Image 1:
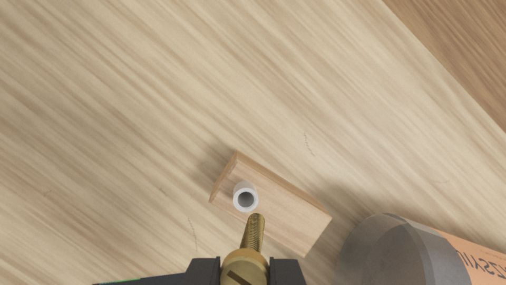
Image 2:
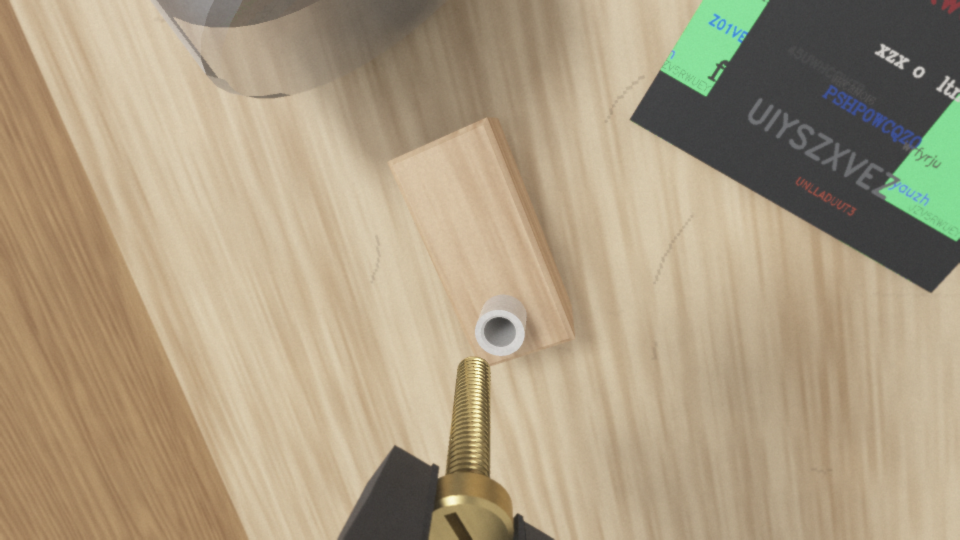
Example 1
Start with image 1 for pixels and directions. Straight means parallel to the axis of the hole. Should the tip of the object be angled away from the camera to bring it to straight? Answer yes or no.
no
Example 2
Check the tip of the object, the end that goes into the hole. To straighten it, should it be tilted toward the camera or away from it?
Toward the camera
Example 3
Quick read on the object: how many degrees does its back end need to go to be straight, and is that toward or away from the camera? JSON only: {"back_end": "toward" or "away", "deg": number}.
{"back_end": "away", "deg": 3}
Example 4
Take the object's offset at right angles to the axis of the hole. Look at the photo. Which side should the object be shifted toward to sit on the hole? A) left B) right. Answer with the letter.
A
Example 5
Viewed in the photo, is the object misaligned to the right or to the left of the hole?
Right
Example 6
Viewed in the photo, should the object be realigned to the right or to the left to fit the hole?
Left
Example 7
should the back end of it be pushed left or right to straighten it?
right
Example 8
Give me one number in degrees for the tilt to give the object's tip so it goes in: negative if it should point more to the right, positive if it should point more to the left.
+9°
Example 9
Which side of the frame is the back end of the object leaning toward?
Left
